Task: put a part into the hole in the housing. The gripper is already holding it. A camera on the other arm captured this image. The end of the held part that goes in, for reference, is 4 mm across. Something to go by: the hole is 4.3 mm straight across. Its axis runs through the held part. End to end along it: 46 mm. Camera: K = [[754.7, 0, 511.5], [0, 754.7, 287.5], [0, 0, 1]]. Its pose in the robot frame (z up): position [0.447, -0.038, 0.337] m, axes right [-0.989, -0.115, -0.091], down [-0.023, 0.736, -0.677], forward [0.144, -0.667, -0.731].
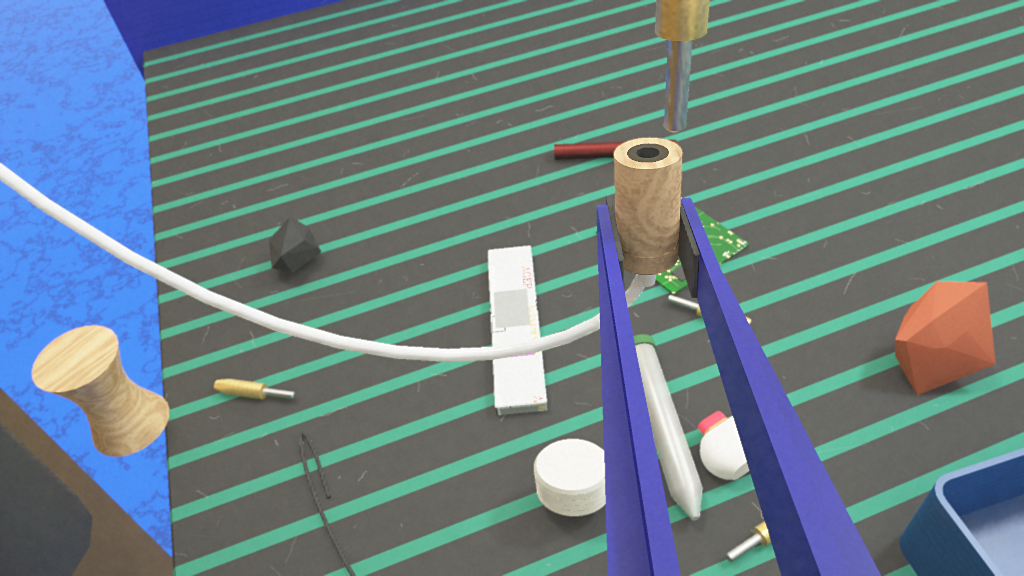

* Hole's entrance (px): (647, 152)
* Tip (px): (674, 128)
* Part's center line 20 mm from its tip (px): (681, 19)
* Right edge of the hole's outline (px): (659, 152)
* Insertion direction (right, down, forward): [0.10, 0.80, 0.60]
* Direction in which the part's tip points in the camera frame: [0.08, 0.77, 0.63]
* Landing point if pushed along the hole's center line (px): (673, 151)
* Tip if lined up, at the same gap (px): (648, 130)

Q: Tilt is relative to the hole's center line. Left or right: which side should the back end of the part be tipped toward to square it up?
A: Left

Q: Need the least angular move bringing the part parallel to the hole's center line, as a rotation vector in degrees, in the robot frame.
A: [2, 1, 0]

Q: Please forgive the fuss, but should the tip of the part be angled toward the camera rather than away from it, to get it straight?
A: Yes

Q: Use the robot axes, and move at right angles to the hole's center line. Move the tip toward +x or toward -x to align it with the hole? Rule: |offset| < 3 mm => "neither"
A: +x

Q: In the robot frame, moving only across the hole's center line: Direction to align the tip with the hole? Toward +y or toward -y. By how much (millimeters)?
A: 0 mm

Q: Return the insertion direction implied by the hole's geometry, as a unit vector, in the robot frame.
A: [-0.03, 0.18, -0.98]
